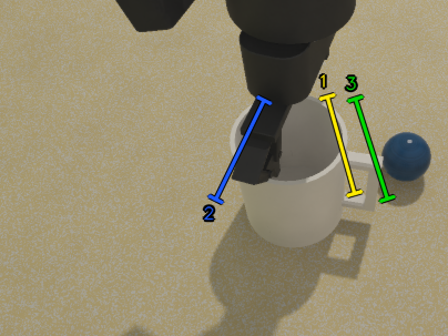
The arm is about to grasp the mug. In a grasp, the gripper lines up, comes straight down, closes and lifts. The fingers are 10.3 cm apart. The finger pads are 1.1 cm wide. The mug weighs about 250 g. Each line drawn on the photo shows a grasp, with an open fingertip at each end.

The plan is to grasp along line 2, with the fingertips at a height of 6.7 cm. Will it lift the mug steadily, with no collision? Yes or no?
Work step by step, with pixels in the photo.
Open fingertips: (215, 199) and (264, 100)
Way in: clear.
The fingers overlap it by 2.8 cm from their tips.
They meet a corner or a slope.
That's too steep for friction to hold.
Answer: No
